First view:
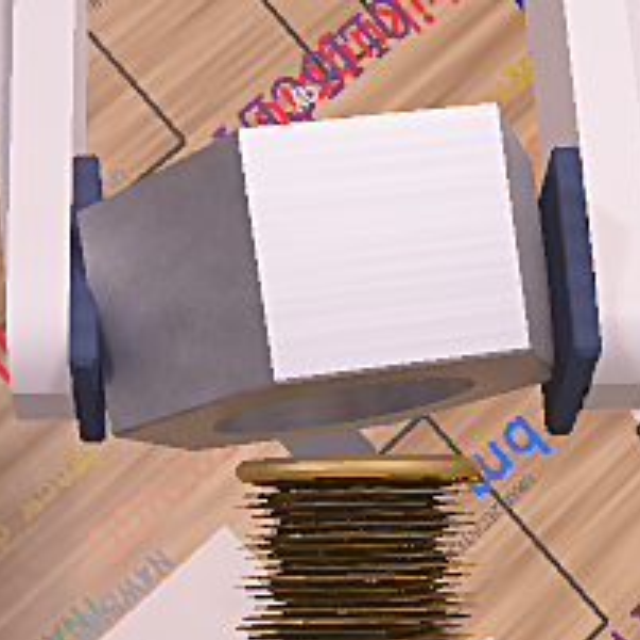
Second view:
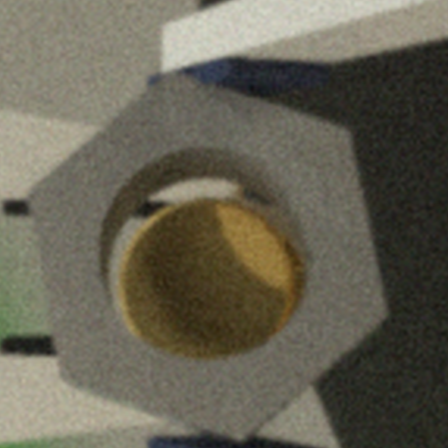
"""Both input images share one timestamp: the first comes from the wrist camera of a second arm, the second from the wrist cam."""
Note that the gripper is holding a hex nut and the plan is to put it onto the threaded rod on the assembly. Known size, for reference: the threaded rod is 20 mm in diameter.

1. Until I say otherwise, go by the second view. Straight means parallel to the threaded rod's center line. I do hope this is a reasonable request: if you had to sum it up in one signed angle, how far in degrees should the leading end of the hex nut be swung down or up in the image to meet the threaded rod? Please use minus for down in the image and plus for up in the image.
+8°
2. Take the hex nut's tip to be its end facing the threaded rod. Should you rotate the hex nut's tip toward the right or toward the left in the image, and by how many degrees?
Toward the right, 4°
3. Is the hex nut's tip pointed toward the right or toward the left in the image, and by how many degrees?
Toward the left, 4°
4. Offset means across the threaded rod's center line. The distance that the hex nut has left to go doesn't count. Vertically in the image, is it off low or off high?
High
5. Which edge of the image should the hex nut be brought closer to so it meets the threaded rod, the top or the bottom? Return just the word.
bottom
